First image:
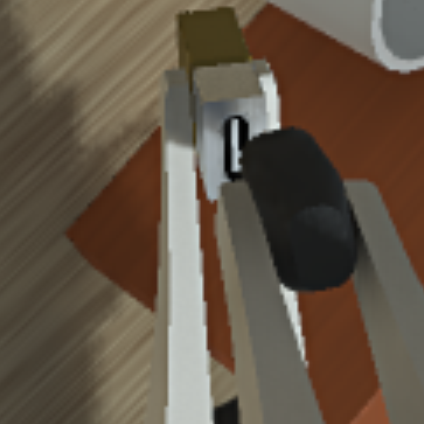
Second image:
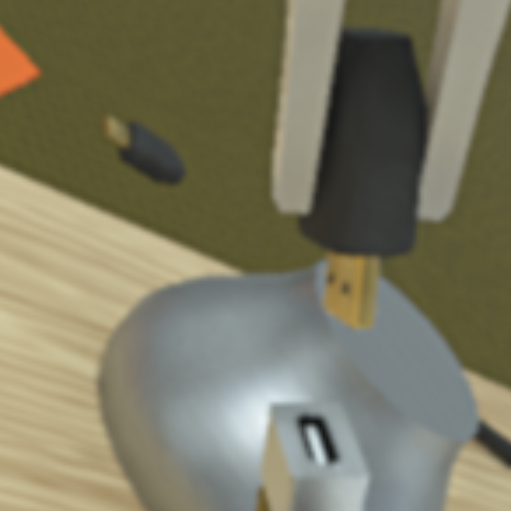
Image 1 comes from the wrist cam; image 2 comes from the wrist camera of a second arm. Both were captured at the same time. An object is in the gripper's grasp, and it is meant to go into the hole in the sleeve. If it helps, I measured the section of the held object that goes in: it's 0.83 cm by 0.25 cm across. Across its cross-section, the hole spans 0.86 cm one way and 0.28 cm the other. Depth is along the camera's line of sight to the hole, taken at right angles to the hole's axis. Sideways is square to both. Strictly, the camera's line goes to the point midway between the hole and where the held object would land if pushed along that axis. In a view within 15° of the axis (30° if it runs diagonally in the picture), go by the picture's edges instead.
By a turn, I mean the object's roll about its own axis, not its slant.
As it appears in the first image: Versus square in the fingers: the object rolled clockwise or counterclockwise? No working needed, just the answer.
counterclockwise
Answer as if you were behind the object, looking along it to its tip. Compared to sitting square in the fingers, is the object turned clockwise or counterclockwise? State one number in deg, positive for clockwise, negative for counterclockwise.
-14.2
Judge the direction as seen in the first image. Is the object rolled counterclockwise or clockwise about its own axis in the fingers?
counterclockwise
